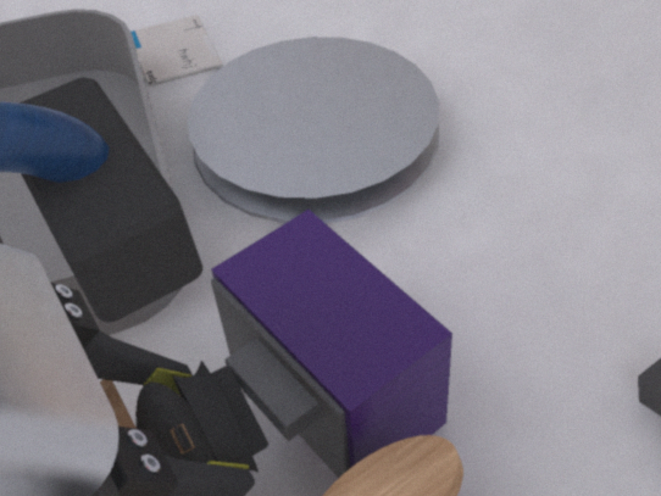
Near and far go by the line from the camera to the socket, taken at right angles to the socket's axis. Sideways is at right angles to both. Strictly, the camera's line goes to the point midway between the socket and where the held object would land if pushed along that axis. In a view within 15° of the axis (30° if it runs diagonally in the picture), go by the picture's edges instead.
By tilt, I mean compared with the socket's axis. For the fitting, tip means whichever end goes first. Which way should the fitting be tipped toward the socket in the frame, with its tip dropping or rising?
rising
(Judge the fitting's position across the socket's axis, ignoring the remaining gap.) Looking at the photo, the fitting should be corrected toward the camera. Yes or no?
Yes
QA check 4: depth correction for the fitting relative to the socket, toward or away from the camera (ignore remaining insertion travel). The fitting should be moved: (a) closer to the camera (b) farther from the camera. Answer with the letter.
a
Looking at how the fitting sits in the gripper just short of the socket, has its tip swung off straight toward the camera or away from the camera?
Its tip has swung 4° toward the camera.
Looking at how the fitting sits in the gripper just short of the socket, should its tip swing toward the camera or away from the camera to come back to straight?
Its tip should swing 4° away from the camera.
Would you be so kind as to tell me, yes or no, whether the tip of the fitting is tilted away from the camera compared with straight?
No
